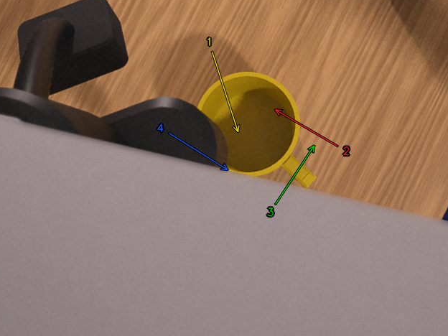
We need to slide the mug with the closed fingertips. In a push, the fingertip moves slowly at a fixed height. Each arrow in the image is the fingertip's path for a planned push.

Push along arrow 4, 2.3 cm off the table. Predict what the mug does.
It slides, and turns counterclockwise by about 30° (seen from above).
